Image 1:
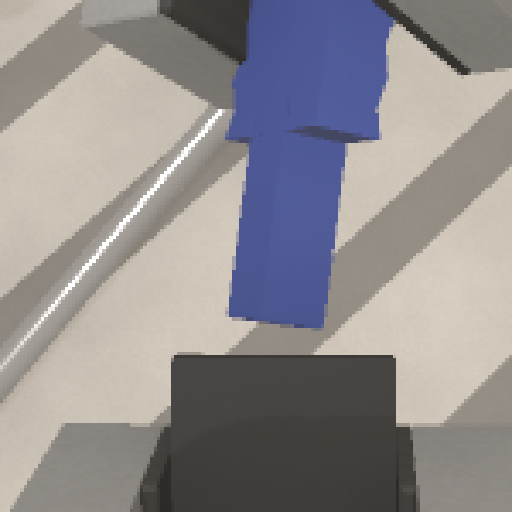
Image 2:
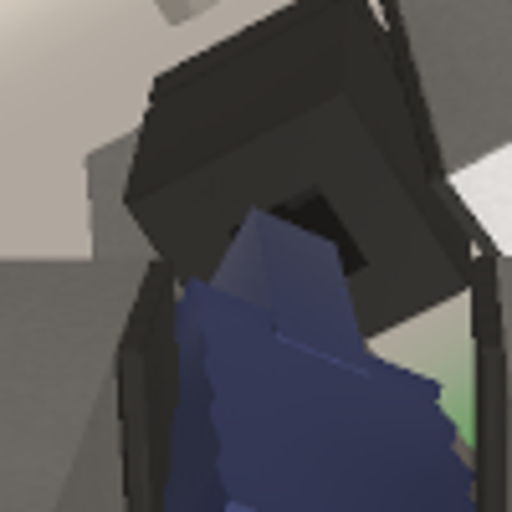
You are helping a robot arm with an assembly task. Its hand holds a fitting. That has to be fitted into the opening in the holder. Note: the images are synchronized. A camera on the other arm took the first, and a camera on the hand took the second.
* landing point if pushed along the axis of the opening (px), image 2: (274, 240)
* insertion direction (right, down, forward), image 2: [-0.05, -0.25, 0.97]
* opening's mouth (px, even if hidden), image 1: (287, 359)
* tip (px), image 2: (272, 261)
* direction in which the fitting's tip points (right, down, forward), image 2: [-0.18, -0.22, 0.96]
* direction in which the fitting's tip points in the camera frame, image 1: [-0.12, 0.98, -0.16]
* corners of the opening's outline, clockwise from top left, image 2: (227, 230), (316, 184), (369, 264), (281, 309)
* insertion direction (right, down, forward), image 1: [0.01, 0.98, -0.20]
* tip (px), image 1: (274, 323)
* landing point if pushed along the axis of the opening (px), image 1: (274, 359)
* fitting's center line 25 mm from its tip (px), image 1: (311, 48)
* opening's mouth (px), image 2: (298, 247)

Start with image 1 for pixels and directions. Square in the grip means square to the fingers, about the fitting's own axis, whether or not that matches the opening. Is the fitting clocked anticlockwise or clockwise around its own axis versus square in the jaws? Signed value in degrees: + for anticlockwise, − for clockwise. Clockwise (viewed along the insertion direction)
-30

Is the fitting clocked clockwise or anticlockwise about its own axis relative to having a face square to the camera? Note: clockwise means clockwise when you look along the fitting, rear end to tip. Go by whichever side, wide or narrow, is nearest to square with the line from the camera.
anticlockwise
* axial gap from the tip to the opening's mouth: 3.2 mm

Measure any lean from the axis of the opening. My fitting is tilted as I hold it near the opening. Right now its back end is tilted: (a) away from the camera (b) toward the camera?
b

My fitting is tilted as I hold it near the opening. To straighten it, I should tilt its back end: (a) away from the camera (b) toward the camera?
a

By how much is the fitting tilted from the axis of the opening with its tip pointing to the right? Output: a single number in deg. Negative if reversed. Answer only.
-7

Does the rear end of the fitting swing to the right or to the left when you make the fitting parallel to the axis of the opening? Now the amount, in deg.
left, 7°

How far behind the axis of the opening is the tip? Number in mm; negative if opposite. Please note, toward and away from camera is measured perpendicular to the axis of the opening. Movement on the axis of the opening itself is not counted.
1.4

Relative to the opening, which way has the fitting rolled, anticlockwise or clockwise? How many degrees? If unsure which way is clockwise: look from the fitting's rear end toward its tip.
anticlockwise, 31°
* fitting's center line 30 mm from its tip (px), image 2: (319, 484)
